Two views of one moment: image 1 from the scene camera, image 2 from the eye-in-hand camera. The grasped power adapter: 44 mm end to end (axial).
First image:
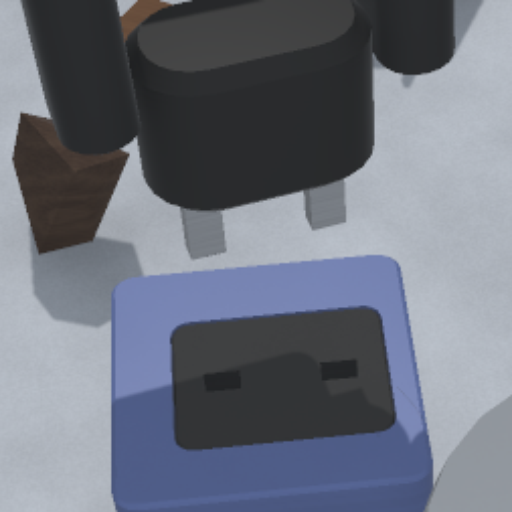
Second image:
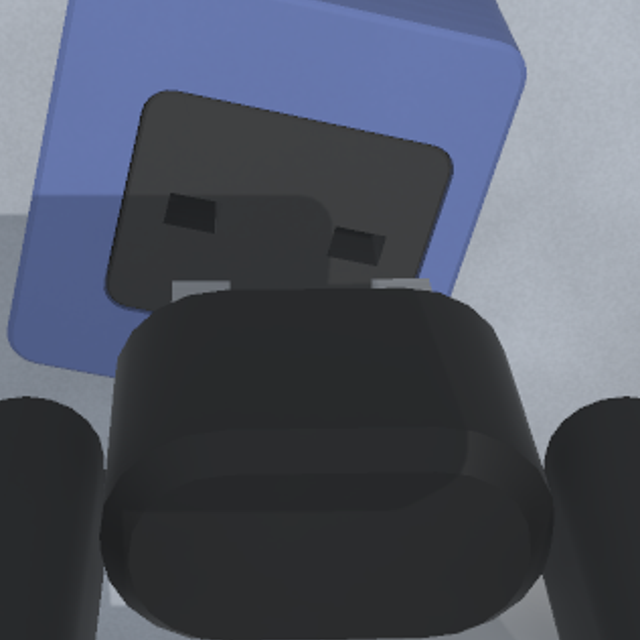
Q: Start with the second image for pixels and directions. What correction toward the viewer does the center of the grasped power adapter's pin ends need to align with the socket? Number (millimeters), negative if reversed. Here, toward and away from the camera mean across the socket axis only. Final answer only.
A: -7.1

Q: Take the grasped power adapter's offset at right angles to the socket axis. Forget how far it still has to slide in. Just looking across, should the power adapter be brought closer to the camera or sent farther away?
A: farther away

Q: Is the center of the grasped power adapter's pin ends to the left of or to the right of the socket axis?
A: right

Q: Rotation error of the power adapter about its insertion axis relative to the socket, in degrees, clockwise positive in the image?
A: -13

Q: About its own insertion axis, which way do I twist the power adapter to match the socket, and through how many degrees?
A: Clockwise, through 13 degrees.

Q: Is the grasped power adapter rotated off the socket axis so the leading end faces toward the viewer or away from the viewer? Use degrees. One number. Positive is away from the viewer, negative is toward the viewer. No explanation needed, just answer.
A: 0
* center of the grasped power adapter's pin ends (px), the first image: (266, 236)
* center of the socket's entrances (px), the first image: (280, 375)
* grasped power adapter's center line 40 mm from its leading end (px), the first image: (248, 44)
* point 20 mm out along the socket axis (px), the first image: (272, 298)
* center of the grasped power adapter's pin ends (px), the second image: (300, 293)
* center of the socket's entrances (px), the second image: (275, 229)
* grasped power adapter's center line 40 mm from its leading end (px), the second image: (326, 531)
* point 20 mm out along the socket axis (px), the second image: (280, 311)
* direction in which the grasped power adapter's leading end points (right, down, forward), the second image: [-0.02, -0.48, 0.88]
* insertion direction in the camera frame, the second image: [-0.01, -0.48, 0.88]
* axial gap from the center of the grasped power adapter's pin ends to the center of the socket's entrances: 28.0 mm
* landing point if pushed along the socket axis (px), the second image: (290, 179)
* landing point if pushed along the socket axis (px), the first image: (278, 346)

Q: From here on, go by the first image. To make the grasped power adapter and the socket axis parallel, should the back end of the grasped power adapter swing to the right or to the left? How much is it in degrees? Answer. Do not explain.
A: left, 1°
